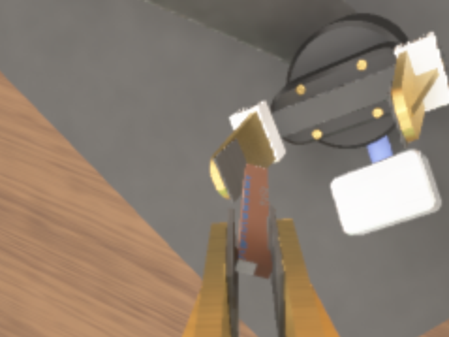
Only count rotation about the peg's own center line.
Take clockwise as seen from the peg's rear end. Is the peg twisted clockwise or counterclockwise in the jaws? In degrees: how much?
Clockwise, 19°

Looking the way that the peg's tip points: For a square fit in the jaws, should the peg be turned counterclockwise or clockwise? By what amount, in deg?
Counterclockwise, 19°
